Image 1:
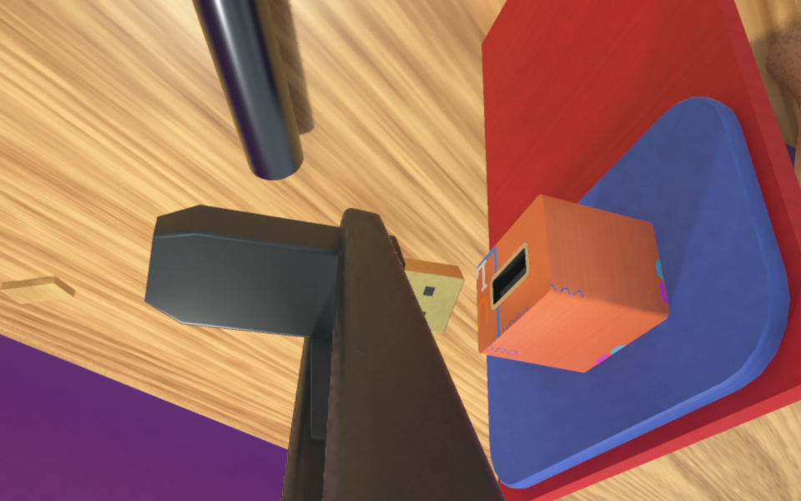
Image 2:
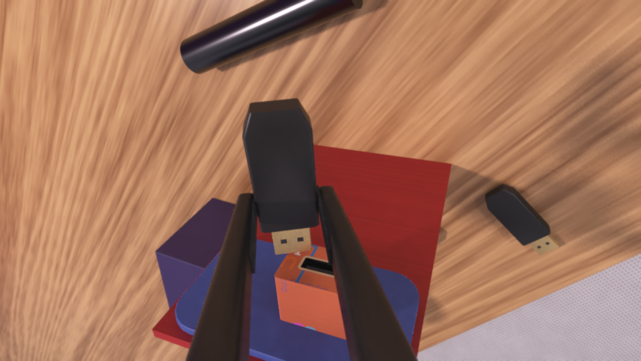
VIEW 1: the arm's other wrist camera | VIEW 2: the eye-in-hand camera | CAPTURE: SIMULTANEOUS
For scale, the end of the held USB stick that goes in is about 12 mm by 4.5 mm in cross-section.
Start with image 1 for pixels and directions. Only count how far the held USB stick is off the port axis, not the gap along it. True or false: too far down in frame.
True
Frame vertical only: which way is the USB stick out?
Toward the bottom
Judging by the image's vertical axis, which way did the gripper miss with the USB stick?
Down
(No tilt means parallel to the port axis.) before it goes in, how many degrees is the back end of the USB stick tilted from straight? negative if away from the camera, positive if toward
+3°
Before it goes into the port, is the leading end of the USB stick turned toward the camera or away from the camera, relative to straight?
away
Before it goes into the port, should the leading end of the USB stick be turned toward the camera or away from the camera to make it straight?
toward
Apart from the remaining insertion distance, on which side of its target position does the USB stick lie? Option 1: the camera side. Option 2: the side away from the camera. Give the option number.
2
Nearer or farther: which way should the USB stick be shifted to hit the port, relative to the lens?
Nearer
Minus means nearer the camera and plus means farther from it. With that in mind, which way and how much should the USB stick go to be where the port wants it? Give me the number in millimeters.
-6 mm
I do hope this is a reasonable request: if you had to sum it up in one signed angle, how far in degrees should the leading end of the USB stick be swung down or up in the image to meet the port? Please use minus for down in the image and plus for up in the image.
-3°
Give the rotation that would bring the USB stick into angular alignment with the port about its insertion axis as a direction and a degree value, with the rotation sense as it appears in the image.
clockwise 27 deg
